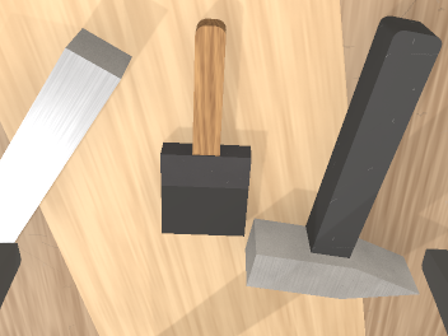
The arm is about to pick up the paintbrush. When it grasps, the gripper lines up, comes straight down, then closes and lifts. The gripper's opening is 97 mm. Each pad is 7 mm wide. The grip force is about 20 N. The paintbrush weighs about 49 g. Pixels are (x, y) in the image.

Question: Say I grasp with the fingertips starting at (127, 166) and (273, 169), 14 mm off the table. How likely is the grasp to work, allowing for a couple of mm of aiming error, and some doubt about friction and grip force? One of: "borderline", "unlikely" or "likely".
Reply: borderline
